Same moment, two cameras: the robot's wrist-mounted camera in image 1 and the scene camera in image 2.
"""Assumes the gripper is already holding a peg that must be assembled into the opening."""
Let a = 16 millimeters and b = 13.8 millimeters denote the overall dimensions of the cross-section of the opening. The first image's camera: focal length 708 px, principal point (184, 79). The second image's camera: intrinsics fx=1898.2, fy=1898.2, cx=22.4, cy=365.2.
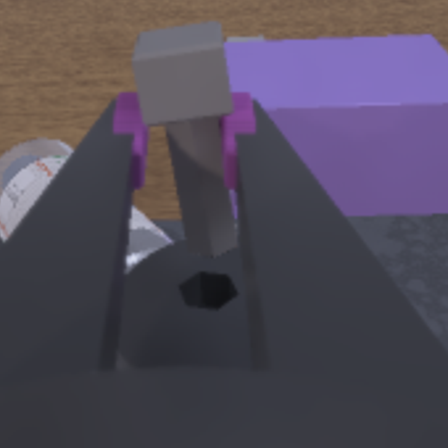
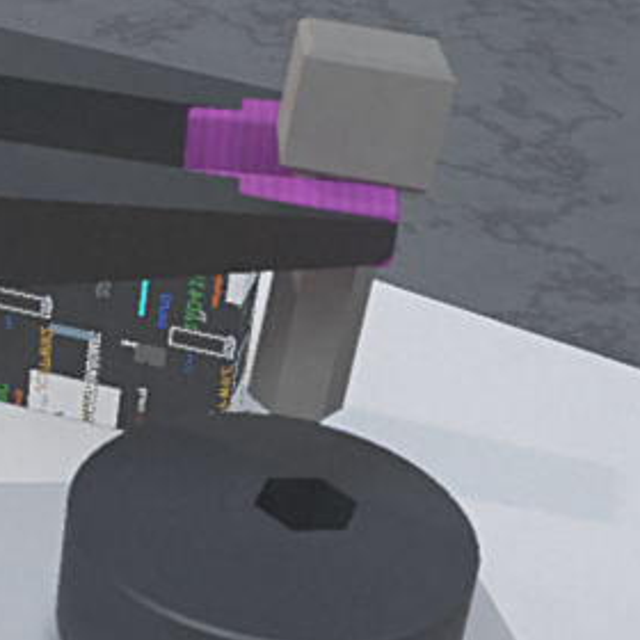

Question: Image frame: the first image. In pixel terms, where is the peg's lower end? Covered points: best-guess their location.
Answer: (212, 243)
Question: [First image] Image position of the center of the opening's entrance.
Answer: (208, 290)
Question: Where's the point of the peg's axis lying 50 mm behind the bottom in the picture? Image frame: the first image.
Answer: (179, 46)
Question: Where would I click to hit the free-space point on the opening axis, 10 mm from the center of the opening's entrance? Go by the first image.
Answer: (206, 257)
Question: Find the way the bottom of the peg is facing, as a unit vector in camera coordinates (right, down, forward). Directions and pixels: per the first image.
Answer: [0.16, 0.93, 0.32]
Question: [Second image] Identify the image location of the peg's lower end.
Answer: (293, 404)
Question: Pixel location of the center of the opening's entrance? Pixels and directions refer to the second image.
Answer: (306, 503)
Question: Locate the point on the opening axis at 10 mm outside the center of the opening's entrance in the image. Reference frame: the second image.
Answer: (316, 445)
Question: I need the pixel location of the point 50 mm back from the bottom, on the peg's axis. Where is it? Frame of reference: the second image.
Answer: (372, 60)
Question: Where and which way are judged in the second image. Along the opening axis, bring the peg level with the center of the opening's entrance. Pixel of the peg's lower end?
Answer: (276, 506)
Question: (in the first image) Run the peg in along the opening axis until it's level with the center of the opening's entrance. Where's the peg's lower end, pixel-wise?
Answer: (215, 301)
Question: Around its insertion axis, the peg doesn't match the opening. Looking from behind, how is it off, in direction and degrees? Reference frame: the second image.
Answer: Clockwise by 14°
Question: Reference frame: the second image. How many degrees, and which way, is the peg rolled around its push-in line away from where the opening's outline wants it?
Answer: 14° clockwise.
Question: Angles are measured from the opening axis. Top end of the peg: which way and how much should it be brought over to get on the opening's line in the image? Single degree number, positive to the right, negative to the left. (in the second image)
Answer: -3°
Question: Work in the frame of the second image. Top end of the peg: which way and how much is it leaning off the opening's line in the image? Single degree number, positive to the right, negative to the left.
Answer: 3°
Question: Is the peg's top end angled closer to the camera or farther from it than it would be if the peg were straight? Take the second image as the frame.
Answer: It's angled farther from the camera.
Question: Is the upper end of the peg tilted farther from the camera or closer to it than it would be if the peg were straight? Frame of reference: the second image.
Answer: farther
